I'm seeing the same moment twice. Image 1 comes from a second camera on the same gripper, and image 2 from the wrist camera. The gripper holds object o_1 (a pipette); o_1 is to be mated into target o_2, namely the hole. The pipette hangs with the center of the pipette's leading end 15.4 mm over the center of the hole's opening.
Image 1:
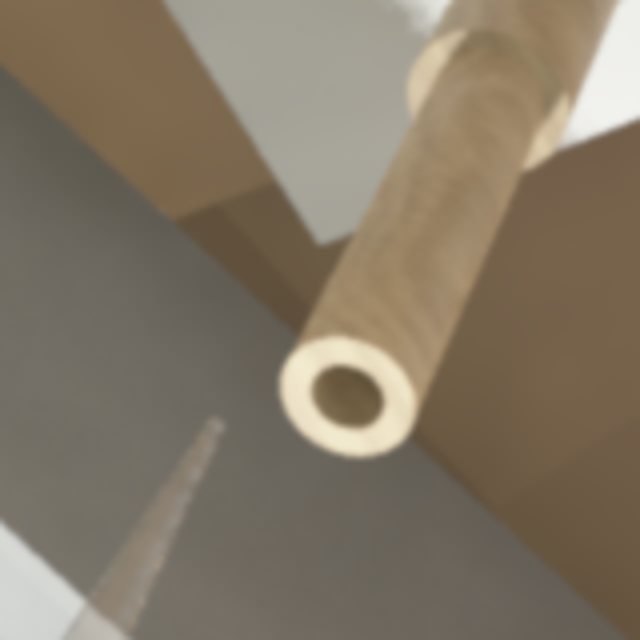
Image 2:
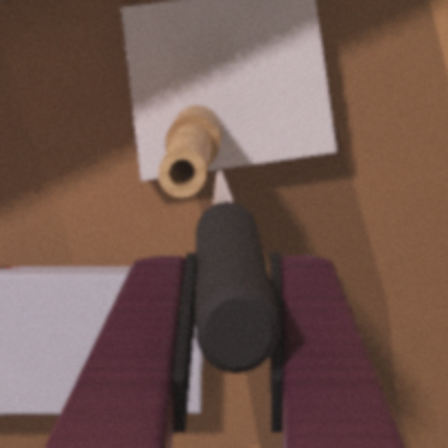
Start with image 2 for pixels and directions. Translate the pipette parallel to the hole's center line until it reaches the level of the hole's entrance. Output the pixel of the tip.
(221, 162)
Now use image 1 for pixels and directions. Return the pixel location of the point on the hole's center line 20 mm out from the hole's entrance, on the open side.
(271, 556)
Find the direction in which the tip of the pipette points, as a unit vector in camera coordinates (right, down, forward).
[0.35, -0.38, 0.86]
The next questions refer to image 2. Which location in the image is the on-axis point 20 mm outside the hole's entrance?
(176, 189)
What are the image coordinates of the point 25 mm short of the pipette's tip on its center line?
(222, 201)
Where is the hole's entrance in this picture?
(182, 172)
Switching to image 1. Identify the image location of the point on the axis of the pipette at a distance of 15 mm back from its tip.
(149, 542)
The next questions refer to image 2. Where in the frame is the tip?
(219, 173)
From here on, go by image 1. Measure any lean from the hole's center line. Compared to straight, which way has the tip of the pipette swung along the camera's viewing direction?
Away from the camera
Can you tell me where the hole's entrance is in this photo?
(347, 397)
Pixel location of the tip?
(215, 424)
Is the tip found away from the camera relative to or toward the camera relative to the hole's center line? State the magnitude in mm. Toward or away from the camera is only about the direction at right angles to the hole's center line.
4.1 mm toward
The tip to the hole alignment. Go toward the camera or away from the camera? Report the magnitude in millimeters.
4.1 mm away
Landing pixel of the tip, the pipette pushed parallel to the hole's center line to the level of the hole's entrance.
(277, 308)
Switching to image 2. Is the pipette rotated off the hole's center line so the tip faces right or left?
Left
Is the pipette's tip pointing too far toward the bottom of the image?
No
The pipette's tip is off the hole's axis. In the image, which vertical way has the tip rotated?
Up
